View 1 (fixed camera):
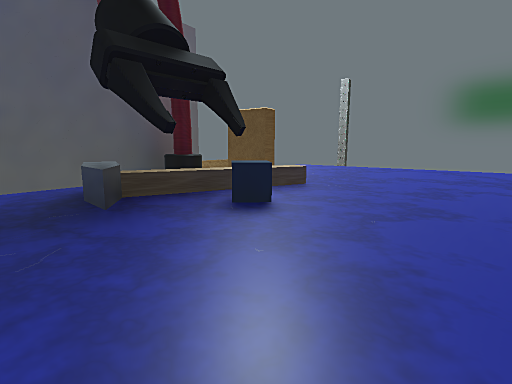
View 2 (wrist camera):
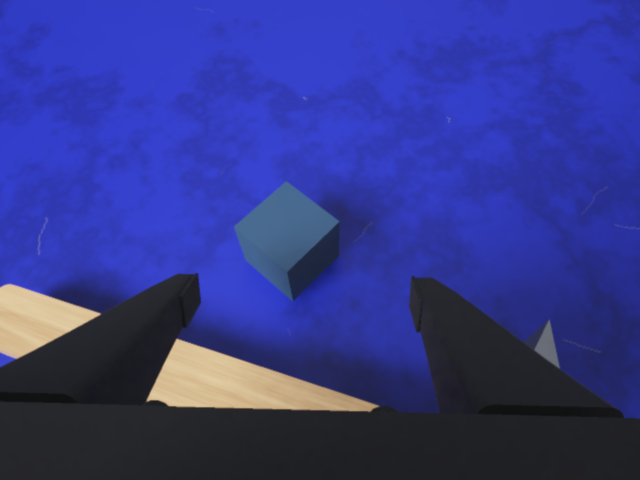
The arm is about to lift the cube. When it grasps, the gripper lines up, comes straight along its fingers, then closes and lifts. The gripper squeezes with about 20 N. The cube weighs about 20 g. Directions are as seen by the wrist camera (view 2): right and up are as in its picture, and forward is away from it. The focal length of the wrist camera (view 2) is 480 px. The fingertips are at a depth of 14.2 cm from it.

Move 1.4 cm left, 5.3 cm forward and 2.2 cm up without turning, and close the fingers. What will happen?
It's held firmly, and lifts cleanly.
